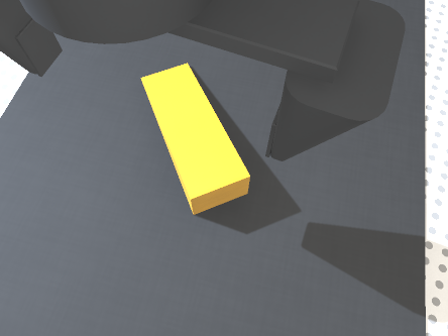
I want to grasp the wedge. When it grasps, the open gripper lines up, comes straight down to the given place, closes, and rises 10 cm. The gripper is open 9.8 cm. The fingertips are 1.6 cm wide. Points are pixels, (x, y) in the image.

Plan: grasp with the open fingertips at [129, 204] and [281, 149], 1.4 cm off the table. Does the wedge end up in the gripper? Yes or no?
Yes
